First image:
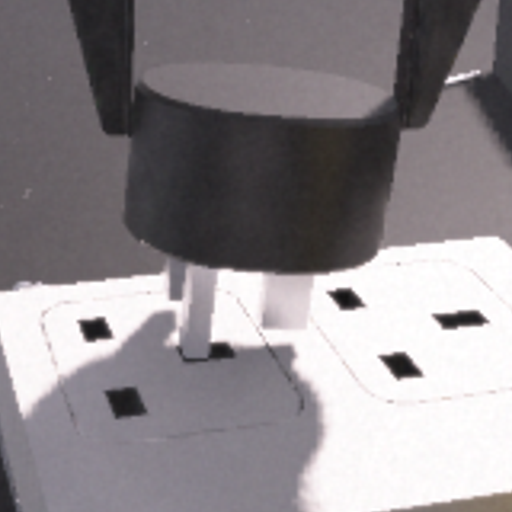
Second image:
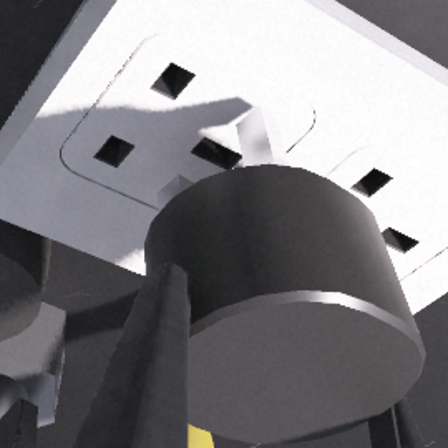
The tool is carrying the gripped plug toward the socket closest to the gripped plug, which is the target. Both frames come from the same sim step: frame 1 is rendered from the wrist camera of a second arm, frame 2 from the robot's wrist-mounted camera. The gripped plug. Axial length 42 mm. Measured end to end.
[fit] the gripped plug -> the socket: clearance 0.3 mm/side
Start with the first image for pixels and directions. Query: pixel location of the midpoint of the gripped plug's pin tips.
[238, 324]
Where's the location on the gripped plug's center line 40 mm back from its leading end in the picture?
[266, 100]
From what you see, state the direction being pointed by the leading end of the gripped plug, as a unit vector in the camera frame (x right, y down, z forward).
[-0.07, 0.95, 0.30]
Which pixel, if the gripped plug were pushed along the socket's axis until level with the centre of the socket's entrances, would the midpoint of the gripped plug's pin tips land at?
[237, 340]
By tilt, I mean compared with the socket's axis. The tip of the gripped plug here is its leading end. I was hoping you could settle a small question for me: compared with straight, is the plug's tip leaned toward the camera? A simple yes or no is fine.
Yes
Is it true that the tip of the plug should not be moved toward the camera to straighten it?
Yes
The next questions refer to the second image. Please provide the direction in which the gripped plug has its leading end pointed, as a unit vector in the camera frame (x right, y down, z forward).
[-0.14, -0.59, 0.80]
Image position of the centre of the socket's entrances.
[184, 138]
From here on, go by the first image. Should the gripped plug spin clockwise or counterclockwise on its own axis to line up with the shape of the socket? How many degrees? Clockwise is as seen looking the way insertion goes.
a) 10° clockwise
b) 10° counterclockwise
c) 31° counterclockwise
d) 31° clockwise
b
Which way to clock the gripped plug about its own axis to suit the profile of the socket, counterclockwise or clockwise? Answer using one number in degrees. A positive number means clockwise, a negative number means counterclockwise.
-10
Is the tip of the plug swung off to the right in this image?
No.
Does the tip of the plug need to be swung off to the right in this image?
Yes.
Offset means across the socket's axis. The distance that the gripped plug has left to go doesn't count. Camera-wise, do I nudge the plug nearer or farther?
nearer
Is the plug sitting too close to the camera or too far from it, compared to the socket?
Too far
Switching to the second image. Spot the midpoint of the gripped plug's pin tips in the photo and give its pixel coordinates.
[249, 173]
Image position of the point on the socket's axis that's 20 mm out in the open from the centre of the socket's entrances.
[177, 221]
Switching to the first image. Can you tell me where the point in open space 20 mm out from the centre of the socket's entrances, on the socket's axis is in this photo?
[167, 253]
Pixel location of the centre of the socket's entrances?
[164, 357]
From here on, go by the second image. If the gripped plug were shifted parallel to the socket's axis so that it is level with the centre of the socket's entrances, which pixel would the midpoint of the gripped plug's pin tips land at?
[249, 161]
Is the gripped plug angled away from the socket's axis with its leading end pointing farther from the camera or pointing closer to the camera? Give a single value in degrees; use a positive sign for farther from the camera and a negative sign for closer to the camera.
+2
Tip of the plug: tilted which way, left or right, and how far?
8° to the left
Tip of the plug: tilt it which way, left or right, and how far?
8° to the right
